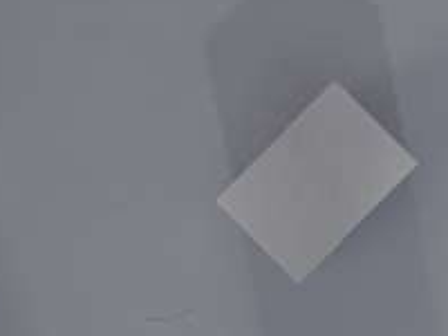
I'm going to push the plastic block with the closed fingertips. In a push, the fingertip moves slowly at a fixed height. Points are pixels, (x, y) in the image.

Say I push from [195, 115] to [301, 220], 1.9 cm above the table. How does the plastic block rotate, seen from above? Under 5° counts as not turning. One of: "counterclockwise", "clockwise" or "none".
counterclockwise
